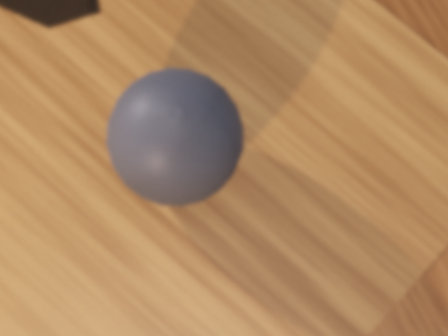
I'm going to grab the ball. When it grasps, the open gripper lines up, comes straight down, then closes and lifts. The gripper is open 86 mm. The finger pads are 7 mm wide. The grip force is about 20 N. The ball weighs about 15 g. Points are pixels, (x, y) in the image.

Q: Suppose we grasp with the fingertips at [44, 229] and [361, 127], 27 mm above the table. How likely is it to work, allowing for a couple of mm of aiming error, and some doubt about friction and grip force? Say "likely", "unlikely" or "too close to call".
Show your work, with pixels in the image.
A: Way in: clear.
The fingers overlap it by 4 mm from their tips.
They meet a corner or a slope.
That's too steep for friction to hold.
Answer: unlikely
